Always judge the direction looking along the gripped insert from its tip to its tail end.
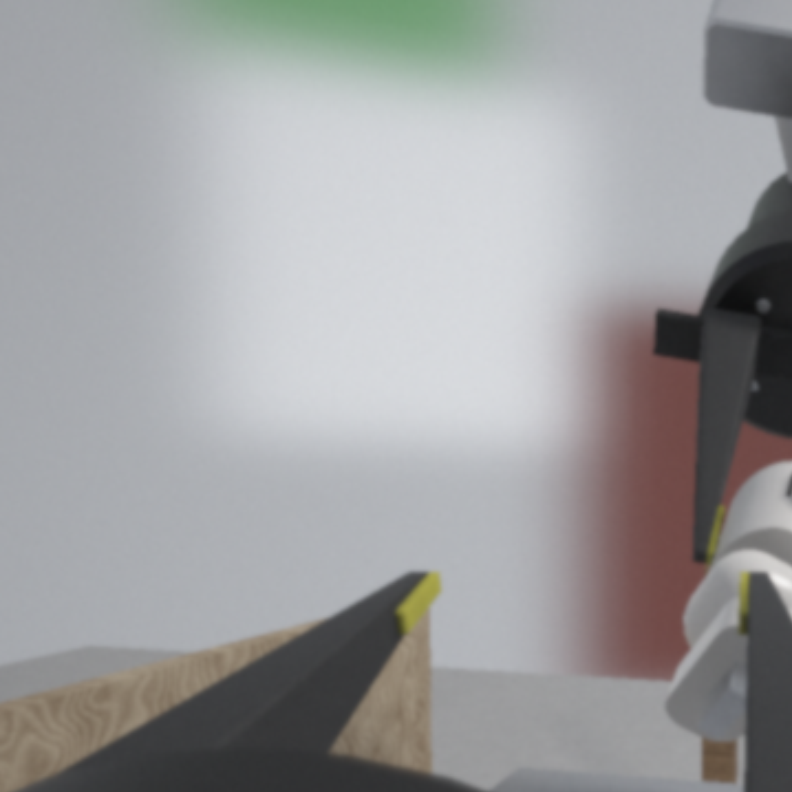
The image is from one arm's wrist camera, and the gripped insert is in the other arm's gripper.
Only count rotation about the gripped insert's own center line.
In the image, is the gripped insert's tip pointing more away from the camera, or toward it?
toward

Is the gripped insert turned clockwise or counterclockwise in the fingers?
clockwise

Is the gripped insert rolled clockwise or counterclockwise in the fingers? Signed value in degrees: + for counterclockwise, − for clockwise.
-21
